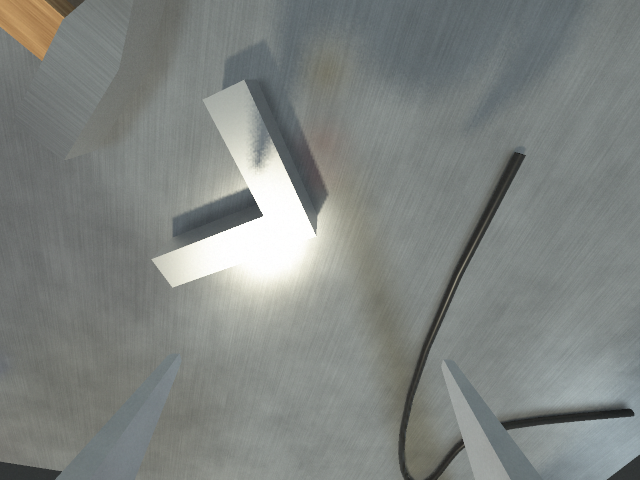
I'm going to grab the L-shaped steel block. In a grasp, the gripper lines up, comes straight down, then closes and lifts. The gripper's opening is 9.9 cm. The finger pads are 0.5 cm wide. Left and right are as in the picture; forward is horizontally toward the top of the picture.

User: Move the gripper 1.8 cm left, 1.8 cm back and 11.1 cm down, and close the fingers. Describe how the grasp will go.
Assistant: A finger hits the L-shaped steel block on the way in.

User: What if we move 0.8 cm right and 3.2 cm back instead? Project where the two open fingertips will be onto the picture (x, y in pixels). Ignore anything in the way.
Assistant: (214, 410) and (447, 416)

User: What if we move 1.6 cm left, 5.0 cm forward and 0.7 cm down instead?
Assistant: (110, 228) and (412, 234)

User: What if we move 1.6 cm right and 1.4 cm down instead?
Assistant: (231, 330) and (468, 335)
